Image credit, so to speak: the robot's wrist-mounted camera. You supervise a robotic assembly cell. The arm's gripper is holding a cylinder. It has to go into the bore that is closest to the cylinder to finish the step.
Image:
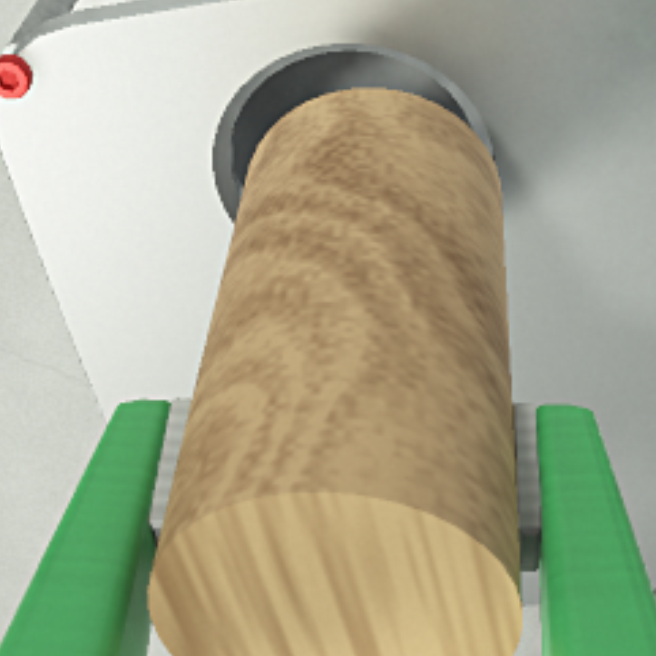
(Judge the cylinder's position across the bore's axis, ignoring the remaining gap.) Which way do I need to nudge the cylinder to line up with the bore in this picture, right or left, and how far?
Left, 3 mm
